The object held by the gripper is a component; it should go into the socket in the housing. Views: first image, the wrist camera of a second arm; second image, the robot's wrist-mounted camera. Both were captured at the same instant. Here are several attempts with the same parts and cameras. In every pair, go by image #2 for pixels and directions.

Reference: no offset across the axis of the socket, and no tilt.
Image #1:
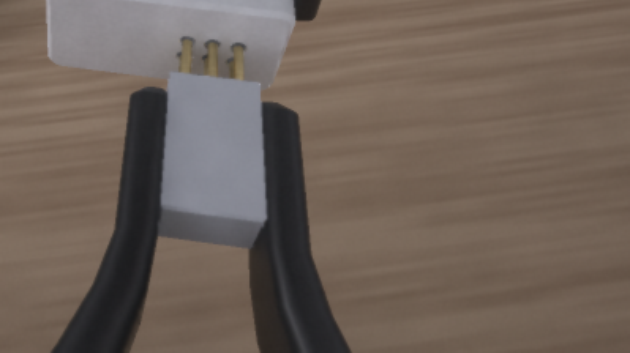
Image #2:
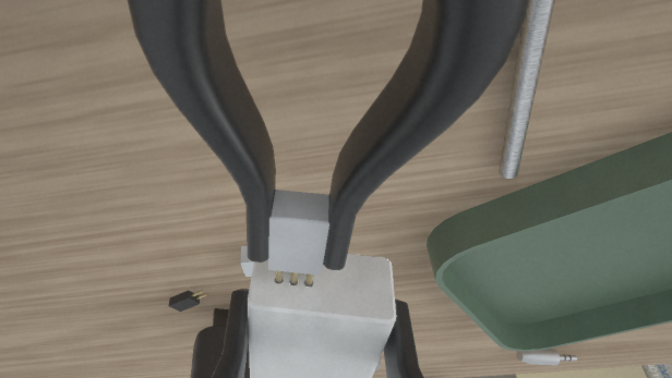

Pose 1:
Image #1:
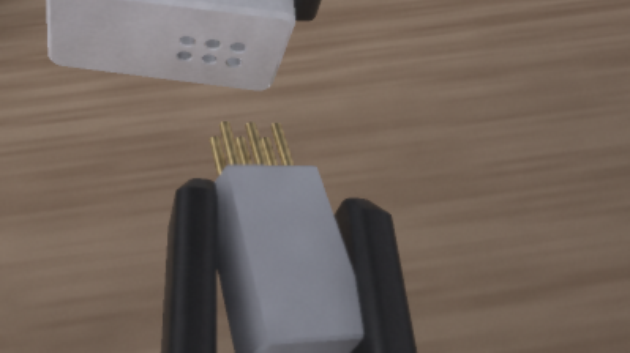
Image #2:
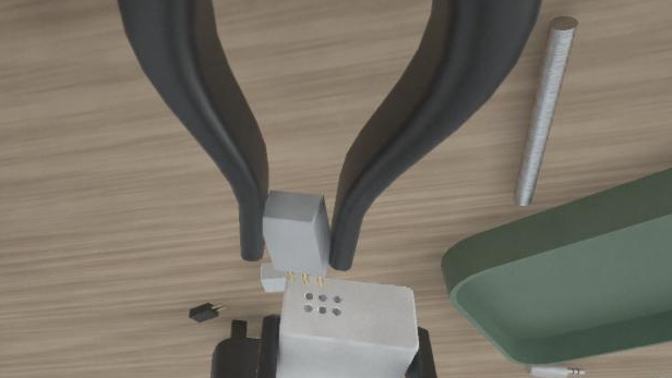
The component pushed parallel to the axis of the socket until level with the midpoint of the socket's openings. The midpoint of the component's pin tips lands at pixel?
[305, 302]
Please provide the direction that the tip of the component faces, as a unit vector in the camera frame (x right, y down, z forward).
[0.21, 0.71, 0.68]

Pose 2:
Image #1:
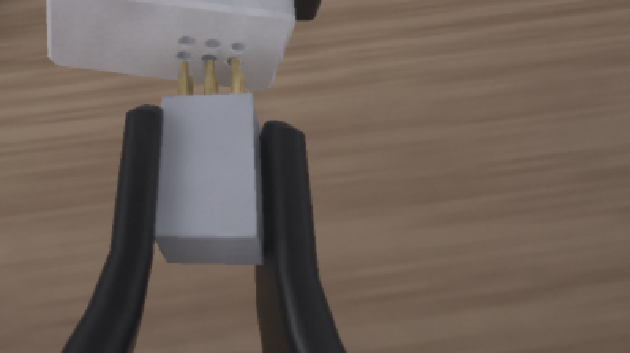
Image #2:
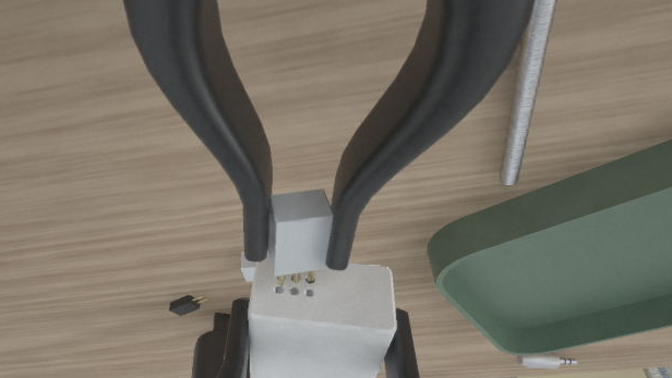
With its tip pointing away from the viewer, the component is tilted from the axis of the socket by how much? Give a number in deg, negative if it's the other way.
0
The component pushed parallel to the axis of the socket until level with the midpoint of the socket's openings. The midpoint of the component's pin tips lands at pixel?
[294, 279]
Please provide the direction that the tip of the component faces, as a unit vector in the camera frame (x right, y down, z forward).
[-0.02, 0.71, 0.71]

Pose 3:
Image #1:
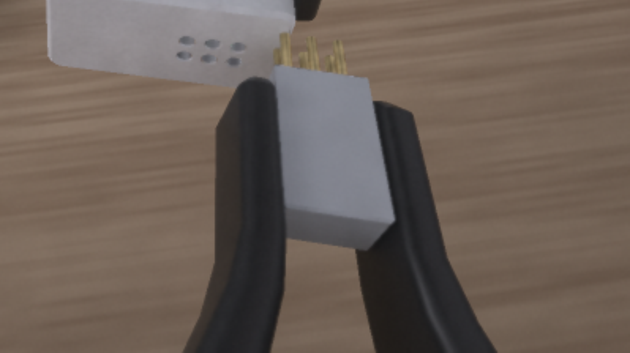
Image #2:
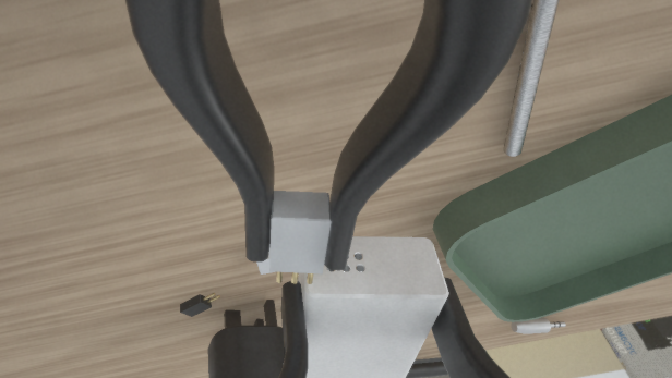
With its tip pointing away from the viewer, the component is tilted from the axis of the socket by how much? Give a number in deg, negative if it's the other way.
0
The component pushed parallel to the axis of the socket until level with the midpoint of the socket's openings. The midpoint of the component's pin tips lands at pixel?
[294, 275]
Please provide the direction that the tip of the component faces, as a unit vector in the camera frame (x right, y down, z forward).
[-0.02, 0.71, 0.70]
